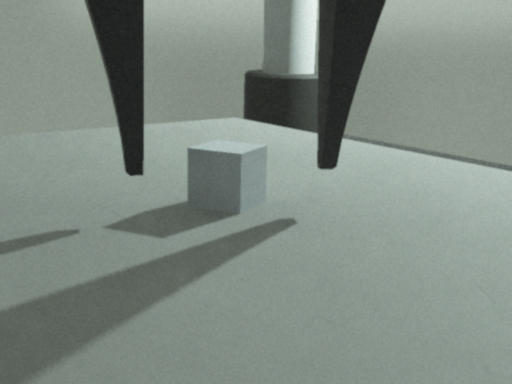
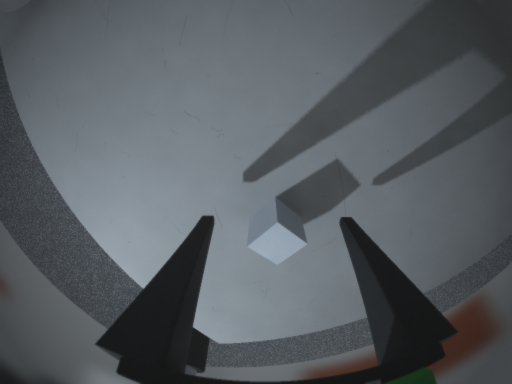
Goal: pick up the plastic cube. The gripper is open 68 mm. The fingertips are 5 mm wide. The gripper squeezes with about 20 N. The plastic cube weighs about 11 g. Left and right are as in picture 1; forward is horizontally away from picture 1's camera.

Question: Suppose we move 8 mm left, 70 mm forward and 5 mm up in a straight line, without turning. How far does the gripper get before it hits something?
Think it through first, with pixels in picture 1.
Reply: Path of the gripper's tip: (234, 171) to (221, 130)
Height above the table: 15 mm to 20 mm
Nothing is in the way.
Answer: All the way
